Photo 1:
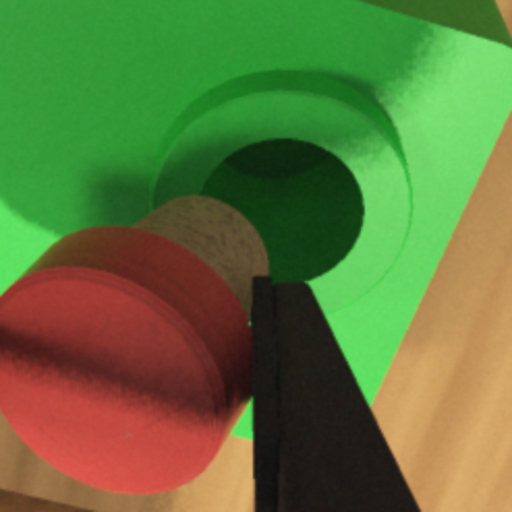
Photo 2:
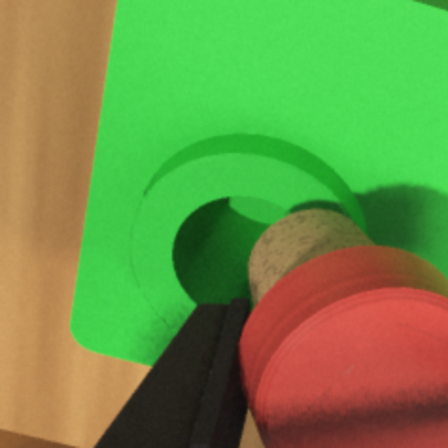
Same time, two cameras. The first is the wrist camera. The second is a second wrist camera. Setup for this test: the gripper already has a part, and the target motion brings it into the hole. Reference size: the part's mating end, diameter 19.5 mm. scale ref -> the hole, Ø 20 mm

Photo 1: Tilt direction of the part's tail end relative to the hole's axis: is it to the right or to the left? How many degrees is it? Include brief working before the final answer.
Tip at x=204, y=257
20 mm back along its center line: x=136, y=342
If it were straight, that would be at x=201, y=352
The difference has a component of 66.1 px to the left
At about 9.42 px/mm, that's 66.1 / 9.42 = 7.0 mm
Its tail end leans asin(7.0 / 20) = 20° that way, so its tip points to the right
=> 20 degrees left

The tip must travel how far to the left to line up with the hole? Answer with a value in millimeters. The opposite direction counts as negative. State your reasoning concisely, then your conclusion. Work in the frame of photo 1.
Tip at x=204, y=257, hole at x=280, y=214
Gap along the axis ≈ 5.1 mm
Pushed straight in, it lands at x=205, y=235
Its miss has a component of 75.5 px to the left
Scale that way ≈ 8.35 px/mm
Offset = 75.5 / 8.35 = 9.0 mm
=> -9.0

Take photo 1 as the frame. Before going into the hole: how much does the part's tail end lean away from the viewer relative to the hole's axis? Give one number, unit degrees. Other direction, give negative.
-2

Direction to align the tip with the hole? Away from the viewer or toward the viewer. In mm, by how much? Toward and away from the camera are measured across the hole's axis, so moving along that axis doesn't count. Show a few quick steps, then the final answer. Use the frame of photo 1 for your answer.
Photo 1: tip at x=204, y=257, hole at x=280, y=214
Photo 2: tip at x=309, y=264, hole at x=247, y=263
Let g be the gap along the axis, d the offset away from photo 1's camera, and s the offset to the right in photo 1
s ≈ -9.0 mm
In photo 1 it looks 4.3 mm out along the axis: 0.48 g + 0.88 d + 0.05 s = 4.3
In photo 2 it looks -2.0 mm out along the axis: 0.53 g - 0.8 d + 0.29 s = -2.0
Solving: g = 5.1 mm, d = 2.6 mm
=> 2.6 mm toward

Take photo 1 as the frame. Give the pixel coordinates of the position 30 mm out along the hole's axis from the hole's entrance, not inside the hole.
x=289, y=357

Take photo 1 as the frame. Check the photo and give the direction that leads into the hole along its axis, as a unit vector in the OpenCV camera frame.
[0.02, -0.59, 0.81]

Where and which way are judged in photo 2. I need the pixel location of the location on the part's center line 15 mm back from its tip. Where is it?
x=341, y=327

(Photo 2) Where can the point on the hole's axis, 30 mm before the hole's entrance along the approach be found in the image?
x=210, y=398

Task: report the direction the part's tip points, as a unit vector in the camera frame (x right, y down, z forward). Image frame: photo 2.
[-0.33, -0.58, 0.74]

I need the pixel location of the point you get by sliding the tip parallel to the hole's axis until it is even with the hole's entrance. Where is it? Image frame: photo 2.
x=313, y=244

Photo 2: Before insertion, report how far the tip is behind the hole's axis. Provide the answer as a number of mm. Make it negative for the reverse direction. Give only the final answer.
-5.2

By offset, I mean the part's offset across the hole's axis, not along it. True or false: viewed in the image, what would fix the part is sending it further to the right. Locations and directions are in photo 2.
False

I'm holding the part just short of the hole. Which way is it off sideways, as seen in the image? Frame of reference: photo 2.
Right.
